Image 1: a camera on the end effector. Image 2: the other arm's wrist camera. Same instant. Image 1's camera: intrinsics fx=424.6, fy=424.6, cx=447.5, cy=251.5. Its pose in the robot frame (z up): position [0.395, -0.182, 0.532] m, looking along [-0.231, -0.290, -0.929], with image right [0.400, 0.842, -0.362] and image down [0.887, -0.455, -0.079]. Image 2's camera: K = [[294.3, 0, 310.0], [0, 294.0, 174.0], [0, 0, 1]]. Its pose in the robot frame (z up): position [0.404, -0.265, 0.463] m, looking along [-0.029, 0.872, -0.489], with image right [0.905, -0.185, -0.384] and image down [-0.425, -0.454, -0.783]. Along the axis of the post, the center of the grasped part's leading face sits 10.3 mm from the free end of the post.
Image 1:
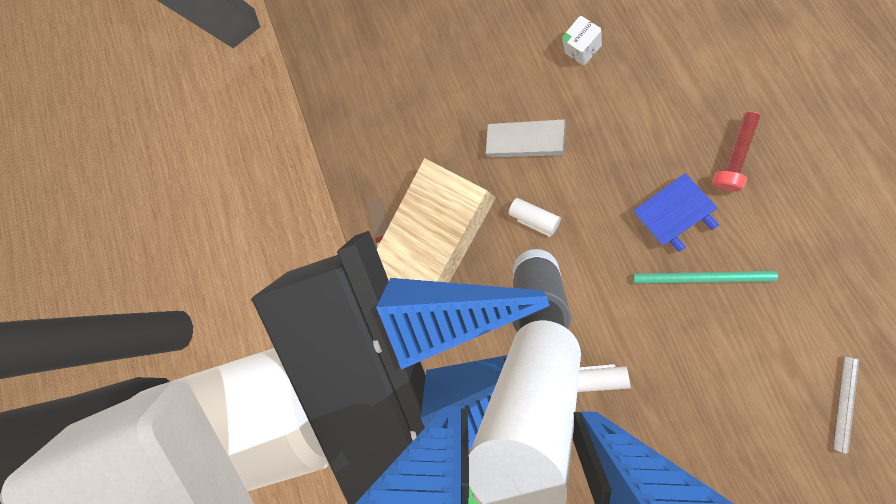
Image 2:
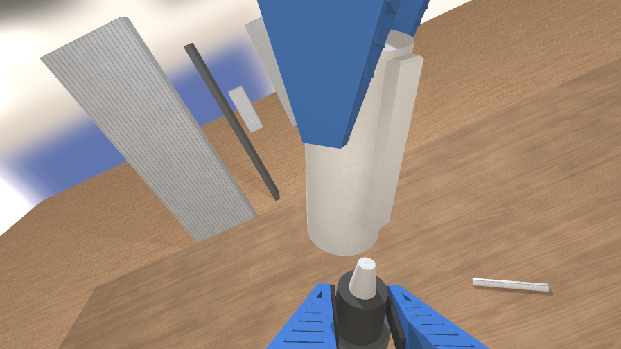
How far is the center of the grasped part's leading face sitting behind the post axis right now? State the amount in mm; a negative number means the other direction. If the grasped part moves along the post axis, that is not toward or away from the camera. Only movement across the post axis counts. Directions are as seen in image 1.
-7.6
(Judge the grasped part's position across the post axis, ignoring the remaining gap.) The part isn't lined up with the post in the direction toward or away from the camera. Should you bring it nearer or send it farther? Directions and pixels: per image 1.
Farther
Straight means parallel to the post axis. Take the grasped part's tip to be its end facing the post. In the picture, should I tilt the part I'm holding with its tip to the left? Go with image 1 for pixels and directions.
Yes
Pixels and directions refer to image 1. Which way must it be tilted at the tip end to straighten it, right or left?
left
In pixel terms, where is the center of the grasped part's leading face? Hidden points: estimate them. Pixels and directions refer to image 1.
(546,350)
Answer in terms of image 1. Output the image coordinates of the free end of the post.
(545,354)
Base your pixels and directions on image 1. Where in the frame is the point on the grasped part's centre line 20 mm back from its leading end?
(535,393)
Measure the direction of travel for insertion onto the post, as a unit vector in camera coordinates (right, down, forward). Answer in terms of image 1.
[0.16, -0.31, 0.94]
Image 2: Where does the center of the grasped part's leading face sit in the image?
(342,227)
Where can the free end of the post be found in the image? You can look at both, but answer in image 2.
(366,263)
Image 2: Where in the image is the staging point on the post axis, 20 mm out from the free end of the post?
(376,201)
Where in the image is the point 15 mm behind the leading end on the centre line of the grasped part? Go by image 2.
(345,183)
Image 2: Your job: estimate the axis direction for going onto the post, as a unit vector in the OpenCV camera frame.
[-0.04, 0.89, 0.45]
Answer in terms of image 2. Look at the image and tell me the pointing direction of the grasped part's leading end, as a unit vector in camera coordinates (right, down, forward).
[0.01, 0.80, 0.60]
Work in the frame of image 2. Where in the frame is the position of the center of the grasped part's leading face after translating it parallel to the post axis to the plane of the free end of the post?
(339,257)
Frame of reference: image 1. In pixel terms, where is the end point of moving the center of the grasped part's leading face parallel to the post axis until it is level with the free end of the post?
(544,332)
